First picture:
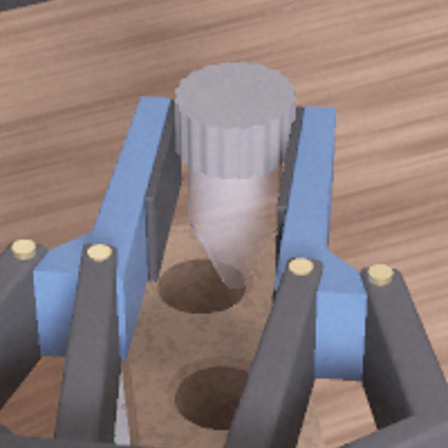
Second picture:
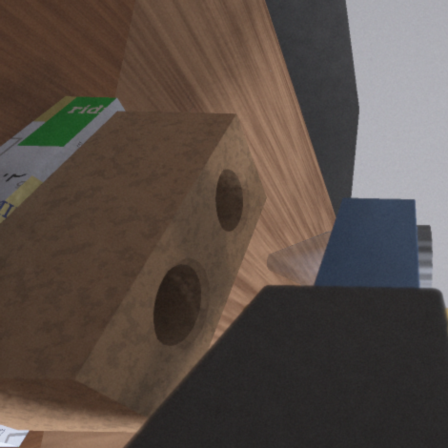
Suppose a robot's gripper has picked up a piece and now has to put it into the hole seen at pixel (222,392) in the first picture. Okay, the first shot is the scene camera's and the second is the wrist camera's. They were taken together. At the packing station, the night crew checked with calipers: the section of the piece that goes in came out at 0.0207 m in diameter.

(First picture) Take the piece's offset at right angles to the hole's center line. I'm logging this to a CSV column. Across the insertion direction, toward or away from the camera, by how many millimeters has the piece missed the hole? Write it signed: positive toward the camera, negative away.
-19.2
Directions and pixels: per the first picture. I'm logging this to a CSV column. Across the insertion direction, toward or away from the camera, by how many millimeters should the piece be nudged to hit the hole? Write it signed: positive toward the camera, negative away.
19.2
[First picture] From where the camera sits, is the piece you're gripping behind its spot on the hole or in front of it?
Behind
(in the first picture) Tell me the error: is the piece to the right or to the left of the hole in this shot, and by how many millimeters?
To the right, 3.0 millimeters
